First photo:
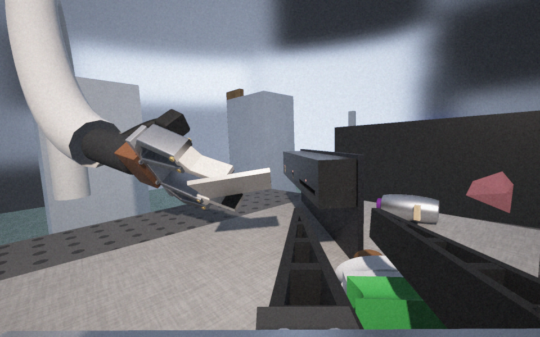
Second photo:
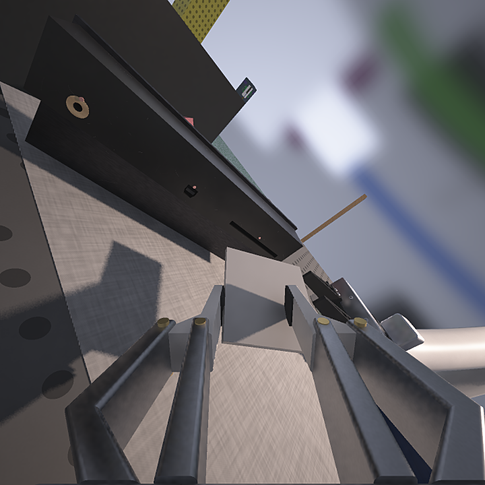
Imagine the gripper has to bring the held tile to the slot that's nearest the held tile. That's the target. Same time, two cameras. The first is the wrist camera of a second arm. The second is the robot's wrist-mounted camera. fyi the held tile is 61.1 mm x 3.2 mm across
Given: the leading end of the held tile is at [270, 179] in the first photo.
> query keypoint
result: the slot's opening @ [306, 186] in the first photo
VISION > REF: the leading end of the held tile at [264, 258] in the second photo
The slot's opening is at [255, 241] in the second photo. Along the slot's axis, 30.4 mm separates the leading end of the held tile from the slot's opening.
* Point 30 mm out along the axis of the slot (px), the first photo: [271, 187]
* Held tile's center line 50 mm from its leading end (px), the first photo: [214, 188]
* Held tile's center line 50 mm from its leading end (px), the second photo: [273, 324]
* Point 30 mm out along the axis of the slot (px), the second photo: [262, 265]
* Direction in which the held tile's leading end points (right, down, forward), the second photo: [-0.03, -0.70, 0.71]
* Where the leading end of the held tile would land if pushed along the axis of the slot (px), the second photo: [257, 233]
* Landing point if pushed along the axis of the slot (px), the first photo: [304, 178]
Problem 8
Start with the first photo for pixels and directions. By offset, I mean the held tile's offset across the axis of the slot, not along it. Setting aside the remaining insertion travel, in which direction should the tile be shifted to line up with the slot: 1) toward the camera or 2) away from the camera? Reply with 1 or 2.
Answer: 1
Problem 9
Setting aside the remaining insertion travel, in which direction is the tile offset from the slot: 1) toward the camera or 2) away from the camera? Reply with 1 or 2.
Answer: 2
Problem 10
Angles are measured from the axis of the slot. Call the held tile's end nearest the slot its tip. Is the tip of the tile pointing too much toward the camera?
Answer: Yes
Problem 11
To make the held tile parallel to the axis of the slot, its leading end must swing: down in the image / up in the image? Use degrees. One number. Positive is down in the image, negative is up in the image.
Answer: 6
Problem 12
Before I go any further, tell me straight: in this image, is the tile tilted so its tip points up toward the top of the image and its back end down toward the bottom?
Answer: Yes
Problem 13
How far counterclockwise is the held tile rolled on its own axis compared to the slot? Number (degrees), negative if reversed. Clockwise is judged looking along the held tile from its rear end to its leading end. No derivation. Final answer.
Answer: 23
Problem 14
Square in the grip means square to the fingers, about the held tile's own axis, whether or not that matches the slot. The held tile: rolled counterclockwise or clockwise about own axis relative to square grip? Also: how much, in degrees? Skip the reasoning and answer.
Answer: Clockwise, 23 degrees
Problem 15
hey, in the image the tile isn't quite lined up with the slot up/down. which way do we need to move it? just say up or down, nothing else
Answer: down
